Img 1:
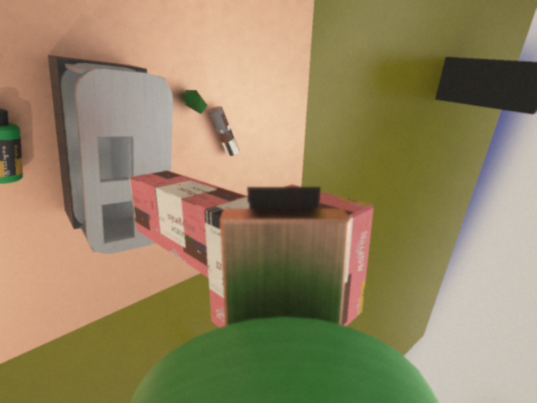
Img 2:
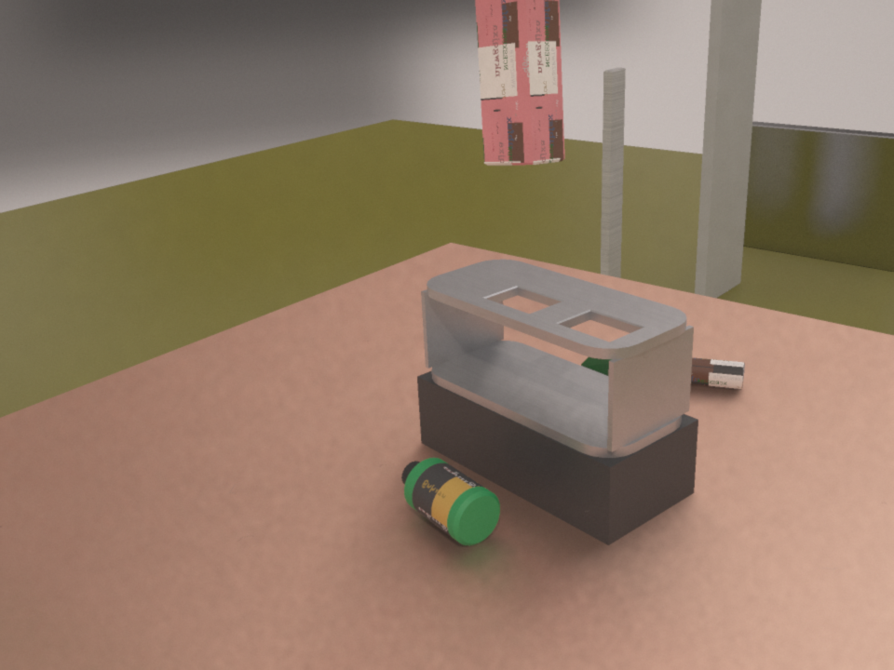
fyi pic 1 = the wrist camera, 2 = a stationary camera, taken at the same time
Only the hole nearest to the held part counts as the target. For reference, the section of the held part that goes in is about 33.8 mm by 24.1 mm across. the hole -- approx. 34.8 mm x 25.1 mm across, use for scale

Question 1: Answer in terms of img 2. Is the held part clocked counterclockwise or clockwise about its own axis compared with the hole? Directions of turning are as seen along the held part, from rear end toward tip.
counterclockwise
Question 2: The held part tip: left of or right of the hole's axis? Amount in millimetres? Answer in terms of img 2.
right, 1.8 mm
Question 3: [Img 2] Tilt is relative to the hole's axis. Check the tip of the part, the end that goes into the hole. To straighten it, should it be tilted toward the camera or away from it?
Away from it
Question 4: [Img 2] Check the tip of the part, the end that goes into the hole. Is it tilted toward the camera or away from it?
Toward the camera
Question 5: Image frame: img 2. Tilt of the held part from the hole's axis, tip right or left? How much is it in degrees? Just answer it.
right, 1.7°
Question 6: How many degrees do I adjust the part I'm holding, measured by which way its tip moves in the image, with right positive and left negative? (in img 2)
-1.7°
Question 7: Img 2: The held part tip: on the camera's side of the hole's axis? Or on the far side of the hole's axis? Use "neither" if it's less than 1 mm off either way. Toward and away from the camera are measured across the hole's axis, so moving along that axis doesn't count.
camera's side
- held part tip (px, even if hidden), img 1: (151, 199)
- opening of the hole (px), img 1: (117, 159)
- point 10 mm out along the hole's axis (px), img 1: (120, 163)
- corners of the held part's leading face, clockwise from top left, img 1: (130, 178), (164, 172), (169, 218), (137, 227)
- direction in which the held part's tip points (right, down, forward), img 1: [-0.71, -0.22, 0.67]
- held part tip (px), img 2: (524, 163)
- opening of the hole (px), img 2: (523, 299)
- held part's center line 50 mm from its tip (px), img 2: (519, 62)
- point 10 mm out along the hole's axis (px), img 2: (522, 281)
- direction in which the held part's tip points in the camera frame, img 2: [0.06, 0.97, 0.23]
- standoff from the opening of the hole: 75.7 mm
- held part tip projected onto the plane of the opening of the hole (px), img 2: (526, 301)
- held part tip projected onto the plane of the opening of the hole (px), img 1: (115, 164)
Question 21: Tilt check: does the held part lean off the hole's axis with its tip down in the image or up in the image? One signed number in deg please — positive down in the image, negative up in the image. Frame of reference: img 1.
6.9
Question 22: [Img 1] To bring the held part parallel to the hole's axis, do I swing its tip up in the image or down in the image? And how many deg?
up, 6.9°
